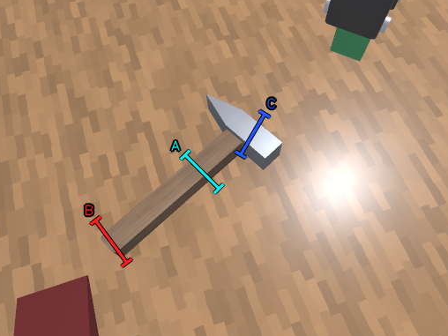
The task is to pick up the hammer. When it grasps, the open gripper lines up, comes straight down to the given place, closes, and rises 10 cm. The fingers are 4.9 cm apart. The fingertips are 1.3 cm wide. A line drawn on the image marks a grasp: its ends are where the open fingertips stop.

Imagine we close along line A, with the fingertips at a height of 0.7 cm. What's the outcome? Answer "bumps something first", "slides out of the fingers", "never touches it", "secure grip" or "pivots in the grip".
secure grip
